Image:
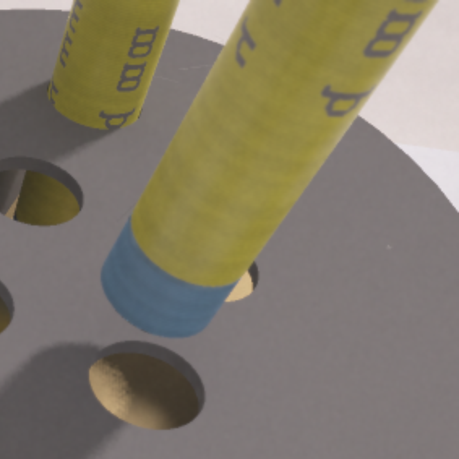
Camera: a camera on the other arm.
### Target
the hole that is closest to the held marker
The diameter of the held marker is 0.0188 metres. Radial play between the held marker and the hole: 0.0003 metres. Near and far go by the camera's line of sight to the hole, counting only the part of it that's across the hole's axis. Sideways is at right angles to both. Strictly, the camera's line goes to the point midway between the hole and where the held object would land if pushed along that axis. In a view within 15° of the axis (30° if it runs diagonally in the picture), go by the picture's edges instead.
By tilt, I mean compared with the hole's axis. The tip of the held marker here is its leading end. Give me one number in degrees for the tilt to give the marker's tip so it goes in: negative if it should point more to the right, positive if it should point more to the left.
-7°
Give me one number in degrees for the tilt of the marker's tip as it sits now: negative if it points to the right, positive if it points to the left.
+7°
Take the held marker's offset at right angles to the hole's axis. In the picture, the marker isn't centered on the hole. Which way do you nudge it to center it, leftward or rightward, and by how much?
Rightward, 5 mm
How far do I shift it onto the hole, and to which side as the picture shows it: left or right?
5 mm to the right
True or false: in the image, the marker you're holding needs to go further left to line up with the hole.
False
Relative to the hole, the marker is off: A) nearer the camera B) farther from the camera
B
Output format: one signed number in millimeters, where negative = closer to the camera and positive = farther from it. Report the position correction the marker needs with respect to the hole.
-6
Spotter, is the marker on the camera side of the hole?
No
